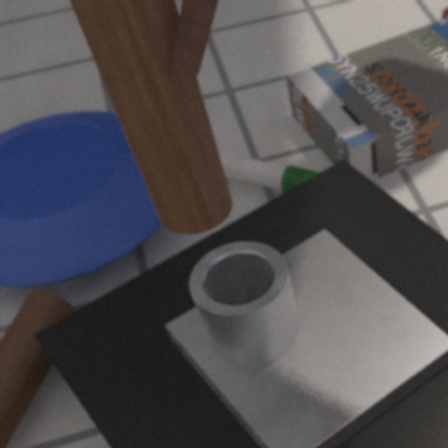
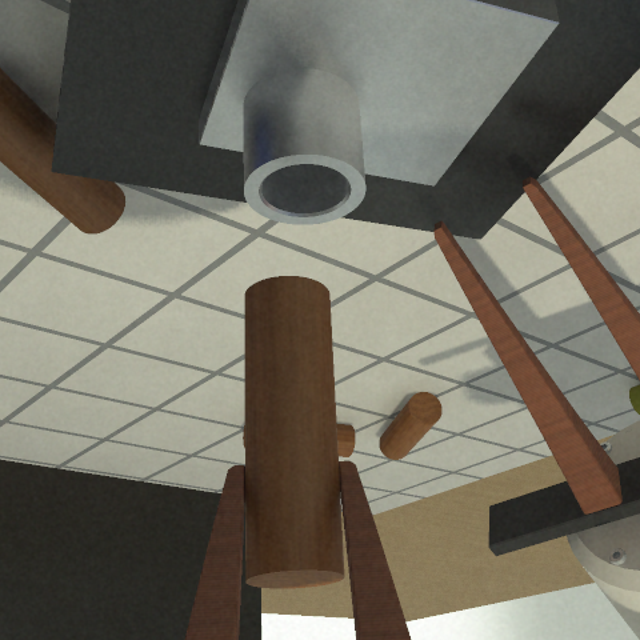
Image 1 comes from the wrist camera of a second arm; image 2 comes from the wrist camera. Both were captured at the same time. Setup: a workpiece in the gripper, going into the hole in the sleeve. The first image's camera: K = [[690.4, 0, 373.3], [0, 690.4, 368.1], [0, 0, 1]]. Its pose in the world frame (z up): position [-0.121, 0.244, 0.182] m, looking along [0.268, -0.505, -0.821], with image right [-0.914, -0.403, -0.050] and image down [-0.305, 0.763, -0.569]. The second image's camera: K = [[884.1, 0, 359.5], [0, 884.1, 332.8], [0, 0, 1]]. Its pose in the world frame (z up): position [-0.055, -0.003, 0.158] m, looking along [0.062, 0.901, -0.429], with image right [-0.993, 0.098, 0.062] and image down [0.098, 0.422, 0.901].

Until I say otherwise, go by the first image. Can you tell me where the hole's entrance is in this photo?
[238, 277]
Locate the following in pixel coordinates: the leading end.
[195, 208]
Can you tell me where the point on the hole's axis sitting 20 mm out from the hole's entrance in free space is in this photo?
[220, 219]
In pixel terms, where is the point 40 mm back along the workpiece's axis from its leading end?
[138, 42]
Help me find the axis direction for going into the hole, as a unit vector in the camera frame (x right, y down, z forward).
[0.05, 0.57, 0.82]
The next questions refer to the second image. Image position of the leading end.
[287, 296]
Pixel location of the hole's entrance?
[305, 191]
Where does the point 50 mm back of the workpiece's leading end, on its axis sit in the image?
[294, 547]
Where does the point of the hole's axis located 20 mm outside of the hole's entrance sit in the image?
[308, 275]
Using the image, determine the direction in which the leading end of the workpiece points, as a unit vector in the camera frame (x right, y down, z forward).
[-0.06, -0.90, 0.43]
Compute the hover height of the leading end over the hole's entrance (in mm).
23.4 mm
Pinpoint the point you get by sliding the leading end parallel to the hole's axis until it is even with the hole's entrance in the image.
[284, 199]
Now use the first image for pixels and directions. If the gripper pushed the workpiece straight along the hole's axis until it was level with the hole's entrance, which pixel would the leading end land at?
[219, 277]
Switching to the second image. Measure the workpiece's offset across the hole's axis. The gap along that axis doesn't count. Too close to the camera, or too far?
Too far.
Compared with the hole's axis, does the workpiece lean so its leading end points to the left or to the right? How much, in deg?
Right, 0.1°
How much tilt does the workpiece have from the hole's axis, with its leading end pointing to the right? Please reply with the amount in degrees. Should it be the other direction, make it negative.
+0.1
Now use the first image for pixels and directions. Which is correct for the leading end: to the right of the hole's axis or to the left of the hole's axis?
Left
